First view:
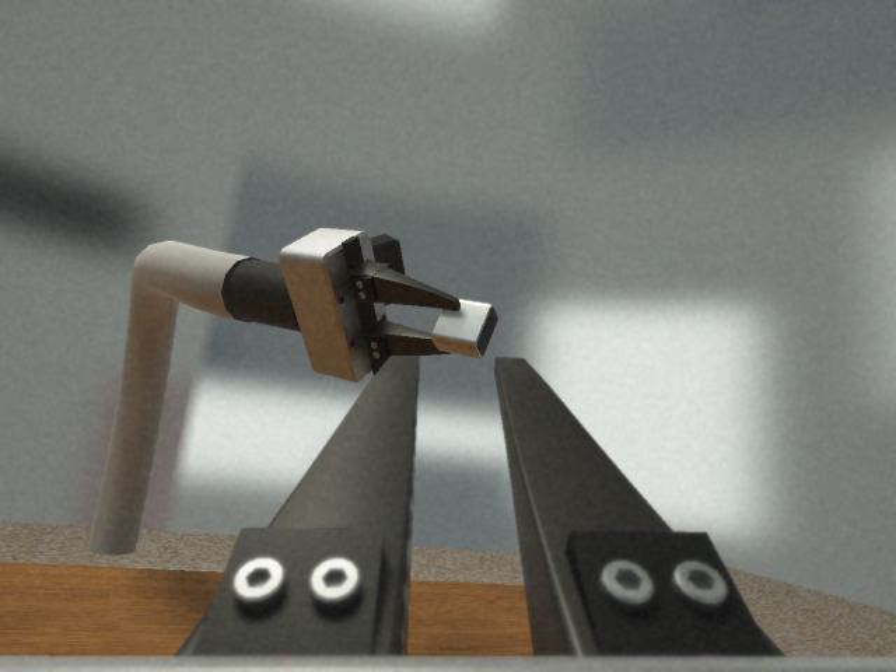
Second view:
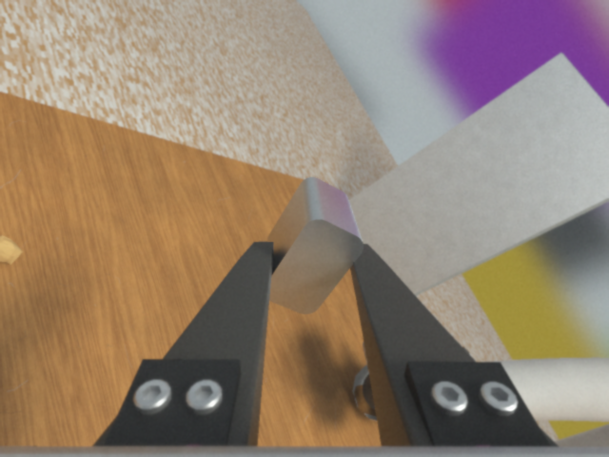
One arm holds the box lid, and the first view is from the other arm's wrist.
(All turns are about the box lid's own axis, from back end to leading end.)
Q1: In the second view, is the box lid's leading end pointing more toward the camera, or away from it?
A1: Away

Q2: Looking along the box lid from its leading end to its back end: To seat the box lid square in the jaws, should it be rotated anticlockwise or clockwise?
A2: Clockwise

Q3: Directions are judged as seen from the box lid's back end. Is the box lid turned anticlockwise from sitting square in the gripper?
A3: No
